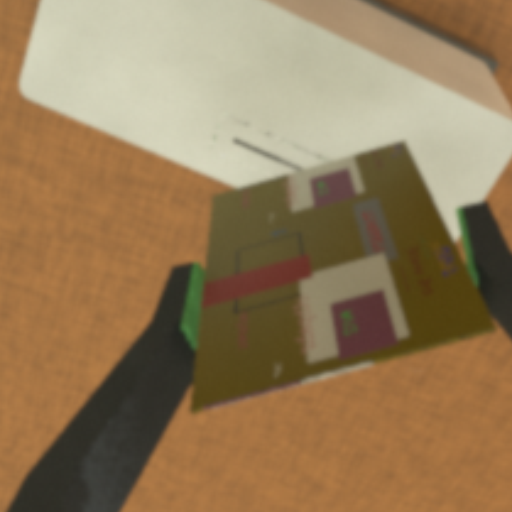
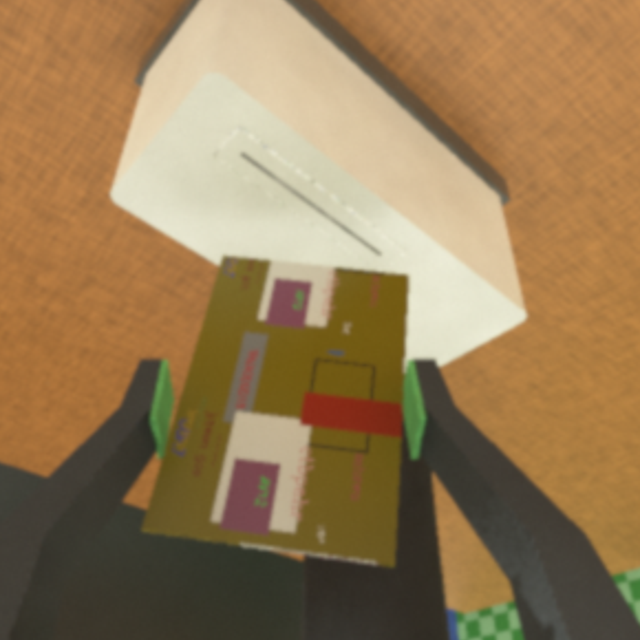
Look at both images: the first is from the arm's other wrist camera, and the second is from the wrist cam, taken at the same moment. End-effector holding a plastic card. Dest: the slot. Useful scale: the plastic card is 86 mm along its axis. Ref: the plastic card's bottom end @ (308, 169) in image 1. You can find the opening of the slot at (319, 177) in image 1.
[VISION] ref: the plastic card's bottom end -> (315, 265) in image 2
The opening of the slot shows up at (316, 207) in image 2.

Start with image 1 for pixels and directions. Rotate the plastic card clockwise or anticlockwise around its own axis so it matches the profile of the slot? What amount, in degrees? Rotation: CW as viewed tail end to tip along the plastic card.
41° clockwise
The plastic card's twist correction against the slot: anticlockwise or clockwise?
The twist correction is clockwise.
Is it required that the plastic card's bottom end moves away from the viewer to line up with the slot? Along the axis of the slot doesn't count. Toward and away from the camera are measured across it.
yes
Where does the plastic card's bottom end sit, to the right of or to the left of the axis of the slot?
left
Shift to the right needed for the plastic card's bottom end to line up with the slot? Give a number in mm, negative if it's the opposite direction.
3.4
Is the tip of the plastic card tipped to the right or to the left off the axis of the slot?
left
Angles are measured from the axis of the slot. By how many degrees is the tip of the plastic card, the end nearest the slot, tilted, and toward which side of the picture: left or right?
6° to the left
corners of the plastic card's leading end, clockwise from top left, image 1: (217, 193), (399, 141), (400, 144), (218, 196)
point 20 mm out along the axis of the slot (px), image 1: (317, 209)
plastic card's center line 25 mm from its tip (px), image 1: (315, 210)
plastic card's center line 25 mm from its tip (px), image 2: (303, 330)
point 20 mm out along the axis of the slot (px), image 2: (315, 256)
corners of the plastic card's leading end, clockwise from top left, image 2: (227, 255), (404, 273), (404, 275), (227, 257)
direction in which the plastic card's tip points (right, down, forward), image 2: [0.15, -0.79, 0.59]
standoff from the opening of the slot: 13.8 mm
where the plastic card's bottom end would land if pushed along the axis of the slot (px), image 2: (315, 232)
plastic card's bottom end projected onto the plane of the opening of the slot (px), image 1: (310, 149)
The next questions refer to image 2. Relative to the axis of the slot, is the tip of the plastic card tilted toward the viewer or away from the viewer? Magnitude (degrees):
1° away
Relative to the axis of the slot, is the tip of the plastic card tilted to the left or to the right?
right
